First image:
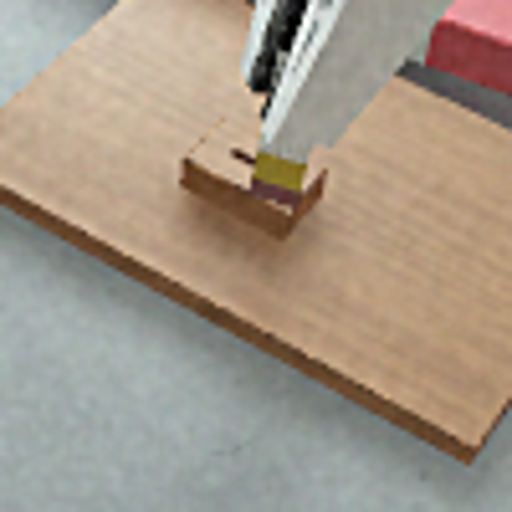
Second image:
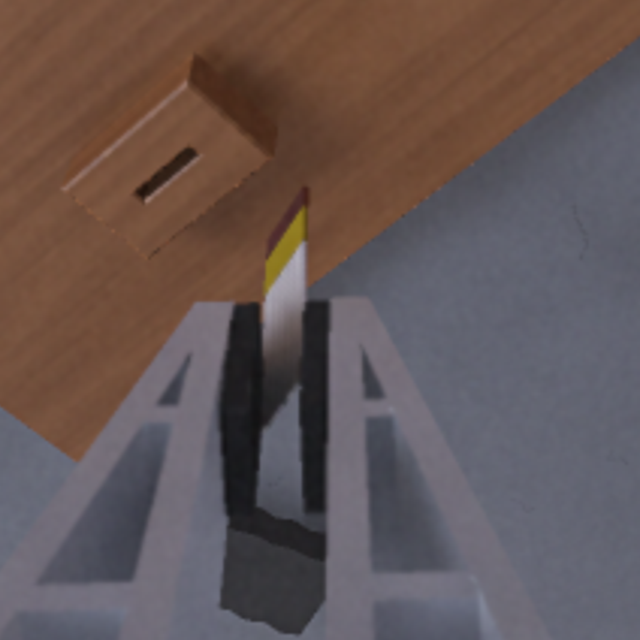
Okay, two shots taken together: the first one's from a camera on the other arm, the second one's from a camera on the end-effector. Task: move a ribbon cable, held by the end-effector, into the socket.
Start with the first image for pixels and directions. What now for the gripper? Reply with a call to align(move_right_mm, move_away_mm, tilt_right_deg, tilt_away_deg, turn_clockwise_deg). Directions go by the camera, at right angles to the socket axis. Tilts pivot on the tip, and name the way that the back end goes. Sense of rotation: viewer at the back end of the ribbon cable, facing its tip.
align(-3.6, 12.6, -2, 2, 16)

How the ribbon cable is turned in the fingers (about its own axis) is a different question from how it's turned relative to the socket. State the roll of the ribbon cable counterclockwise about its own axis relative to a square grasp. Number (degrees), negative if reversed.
-32
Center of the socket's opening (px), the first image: (255, 163)
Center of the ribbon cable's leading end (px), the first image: (272, 201)
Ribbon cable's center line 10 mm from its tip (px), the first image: (282, 156)
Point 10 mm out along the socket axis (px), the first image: (263, 117)
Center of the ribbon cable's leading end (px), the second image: (287, 214)
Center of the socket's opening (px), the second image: (166, 175)
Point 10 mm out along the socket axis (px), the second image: (153, 228)
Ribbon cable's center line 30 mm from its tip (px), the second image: (281, 402)
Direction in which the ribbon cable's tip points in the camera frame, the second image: [-0.03, -0.54, 0.84]
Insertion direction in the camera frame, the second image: [0.02, -0.55, 0.84]
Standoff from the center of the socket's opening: 5.0 mm
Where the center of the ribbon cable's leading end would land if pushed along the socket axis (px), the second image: (290, 187)
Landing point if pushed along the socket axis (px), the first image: (268, 223)

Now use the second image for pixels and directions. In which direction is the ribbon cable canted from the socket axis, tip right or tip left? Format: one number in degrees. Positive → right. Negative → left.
-2

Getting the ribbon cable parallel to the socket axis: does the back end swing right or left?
Left
